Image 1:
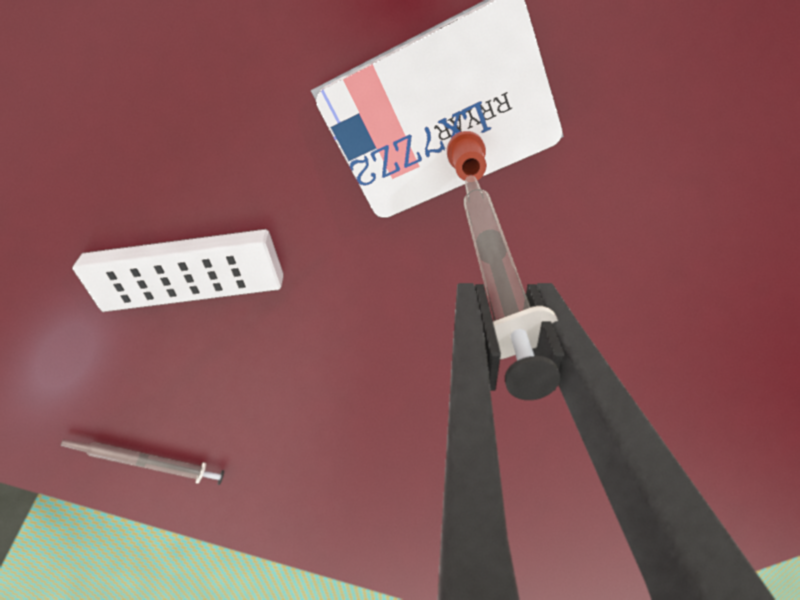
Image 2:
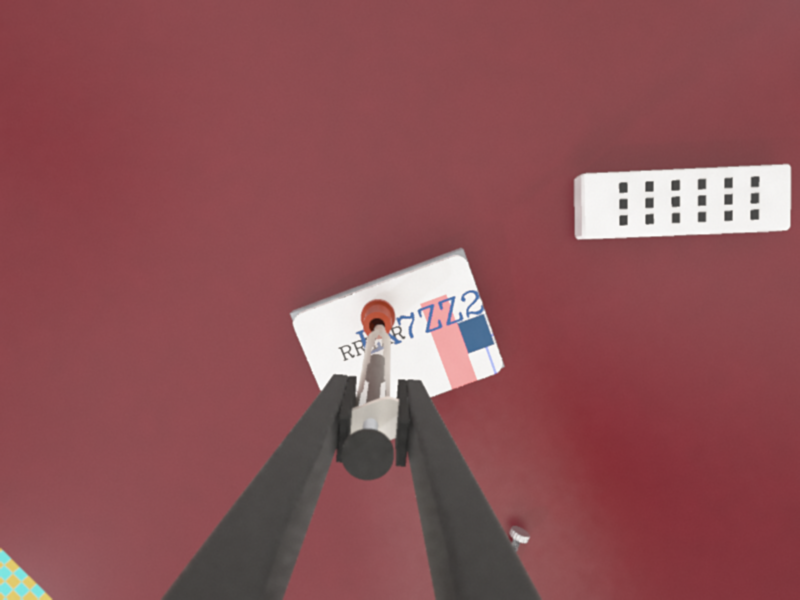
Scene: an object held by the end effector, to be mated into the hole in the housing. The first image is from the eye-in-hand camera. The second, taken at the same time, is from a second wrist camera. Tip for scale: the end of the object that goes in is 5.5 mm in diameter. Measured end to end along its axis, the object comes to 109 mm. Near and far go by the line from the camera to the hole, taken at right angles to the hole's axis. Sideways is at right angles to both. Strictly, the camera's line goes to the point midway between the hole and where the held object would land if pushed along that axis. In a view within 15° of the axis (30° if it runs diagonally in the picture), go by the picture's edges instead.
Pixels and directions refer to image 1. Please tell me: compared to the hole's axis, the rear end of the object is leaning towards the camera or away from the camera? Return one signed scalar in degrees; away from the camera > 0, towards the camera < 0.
0

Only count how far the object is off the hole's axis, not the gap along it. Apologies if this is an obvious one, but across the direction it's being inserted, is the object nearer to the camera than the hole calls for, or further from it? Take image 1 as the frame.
further
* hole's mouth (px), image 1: (471, 166)
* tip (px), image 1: (470, 181)
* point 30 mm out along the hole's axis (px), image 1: (480, 197)
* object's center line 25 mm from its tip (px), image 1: (479, 208)
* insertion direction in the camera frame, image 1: [0.00, -0.56, 0.83]
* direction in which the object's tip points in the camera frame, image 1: [0.00, -0.56, 0.83]
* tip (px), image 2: (379, 329)
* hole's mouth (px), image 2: (377, 325)
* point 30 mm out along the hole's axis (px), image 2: (374, 344)
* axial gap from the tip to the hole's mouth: 12.1 mm
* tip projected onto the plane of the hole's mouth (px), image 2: (380, 323)
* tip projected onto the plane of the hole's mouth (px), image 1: (467, 170)

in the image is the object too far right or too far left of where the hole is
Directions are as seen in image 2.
too far right

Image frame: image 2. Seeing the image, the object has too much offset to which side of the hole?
The right
